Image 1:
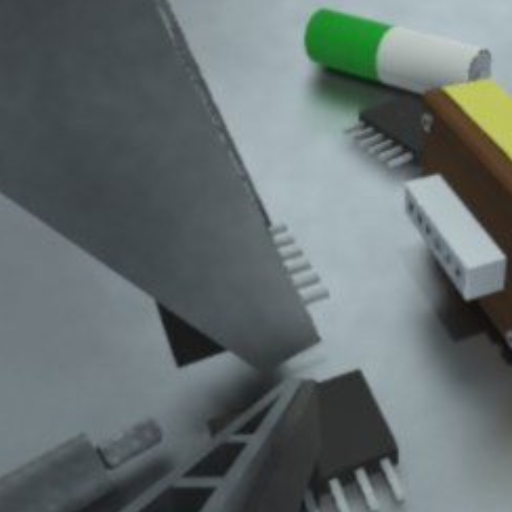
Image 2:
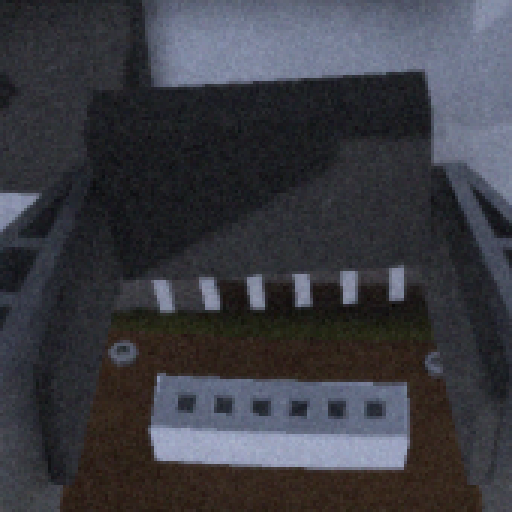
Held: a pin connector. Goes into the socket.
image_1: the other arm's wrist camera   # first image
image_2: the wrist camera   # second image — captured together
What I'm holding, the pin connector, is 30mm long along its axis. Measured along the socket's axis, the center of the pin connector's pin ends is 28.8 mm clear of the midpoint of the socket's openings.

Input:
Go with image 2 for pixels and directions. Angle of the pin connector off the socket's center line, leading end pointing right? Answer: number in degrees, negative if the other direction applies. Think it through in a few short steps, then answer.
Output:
Leading end at [281, 302]
20 mm back along its center line: [265, 176]
If it were straight, that would be at [279, 178]
The difference has a component of 14.0 px left
At about 10.31 px/mm, that's 14.0 / 10.31 = 1.4 mm
Its rear end leans asin(1.4 / 20) = 4° that way, so its leading end points right
=> 4
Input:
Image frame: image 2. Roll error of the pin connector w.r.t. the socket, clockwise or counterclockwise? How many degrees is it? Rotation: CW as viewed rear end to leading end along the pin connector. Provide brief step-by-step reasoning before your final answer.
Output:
Across its leading end, its midline runs from [161, 306] to [402, 294]
Matched to the socket, that would run from [161, 301] to [403, 299]
So it's rolled about 3° counterclockwise
=> 3° counterclockwise
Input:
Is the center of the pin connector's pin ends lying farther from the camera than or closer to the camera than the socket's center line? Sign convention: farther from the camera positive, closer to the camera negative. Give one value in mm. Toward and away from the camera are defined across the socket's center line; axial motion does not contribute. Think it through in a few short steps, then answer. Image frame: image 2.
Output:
Image 2: leading end at [281, 302], socket at [280, 407]
Image 1: leading end at [305, 257], socket at [432, 238]
Let g be the gap along the axis, d the offset away from image 2's camera, and s the offset to the right in image 2
s ≈ 0.4 mm
In image 2 it looks 11.8 mm out along the axis: 0.52 g + 0.86 d = 11.8
In image 1 it looks 26.6 mm out along the axis: 0.95 g + 0.2 d + 0.25 s = 26.6
Solving: g = 28.7 mm, d = -3.6 mm
=> -3.6
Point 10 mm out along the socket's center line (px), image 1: [391, 249]
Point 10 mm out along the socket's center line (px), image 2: [279, 367]
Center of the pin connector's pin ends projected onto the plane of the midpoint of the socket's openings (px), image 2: [283, 429]
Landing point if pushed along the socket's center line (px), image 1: [431, 224]
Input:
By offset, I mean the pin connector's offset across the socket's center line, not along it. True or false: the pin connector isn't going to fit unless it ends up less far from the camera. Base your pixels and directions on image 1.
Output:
False
